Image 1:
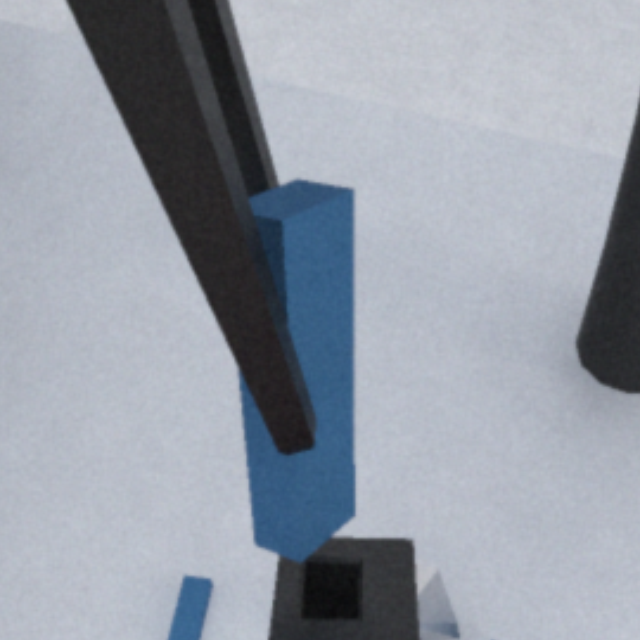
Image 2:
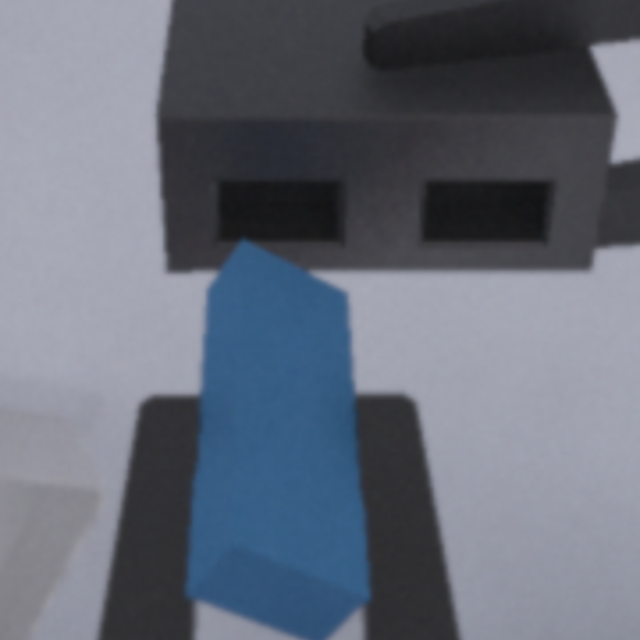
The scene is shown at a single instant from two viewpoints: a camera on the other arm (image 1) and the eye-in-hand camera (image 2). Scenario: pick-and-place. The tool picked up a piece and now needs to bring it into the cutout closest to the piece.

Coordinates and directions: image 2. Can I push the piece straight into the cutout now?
Not yet. Twist the piece 32° anticlockwise, as seen from its back end. Shift the piece 3.5 mm toward the viewer. Then guide it straight in.
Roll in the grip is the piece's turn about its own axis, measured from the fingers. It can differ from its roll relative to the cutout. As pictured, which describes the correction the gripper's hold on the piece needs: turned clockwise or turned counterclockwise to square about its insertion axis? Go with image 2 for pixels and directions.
It needs to be turned counterclockwise.
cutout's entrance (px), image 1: [330, 586]
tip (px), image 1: [305, 530]
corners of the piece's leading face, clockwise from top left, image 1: [254, 545], [310, 500], [355, 515], [300, 563]
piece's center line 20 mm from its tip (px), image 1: [299, 395]
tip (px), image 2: [277, 290]
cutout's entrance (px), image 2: [278, 215]
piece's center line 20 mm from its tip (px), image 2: [278, 415]
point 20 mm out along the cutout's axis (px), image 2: [279, 323]
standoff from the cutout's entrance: 9.7 mm
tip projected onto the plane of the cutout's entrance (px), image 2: [277, 240]
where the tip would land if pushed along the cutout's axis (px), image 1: [307, 585]
